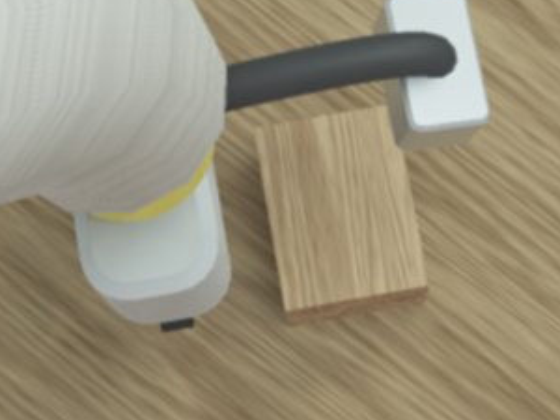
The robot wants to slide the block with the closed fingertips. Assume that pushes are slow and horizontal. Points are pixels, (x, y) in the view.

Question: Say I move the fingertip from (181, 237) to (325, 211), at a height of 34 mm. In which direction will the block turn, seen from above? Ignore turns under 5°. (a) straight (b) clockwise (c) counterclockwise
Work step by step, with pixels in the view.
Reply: In the view, it goes mostly right.
The center of mass is at (341, 217). Projected to the push's height, it's at (340, 208).
The push's line passes through the center of mass.
Pushing right, through the center of mass, slides it with almost no turn.
Answer: a
